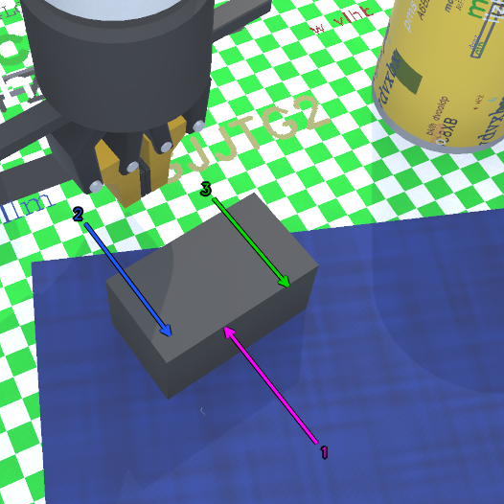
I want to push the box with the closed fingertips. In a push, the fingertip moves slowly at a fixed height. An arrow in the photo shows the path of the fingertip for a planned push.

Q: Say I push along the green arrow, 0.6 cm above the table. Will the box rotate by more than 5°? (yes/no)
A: yes
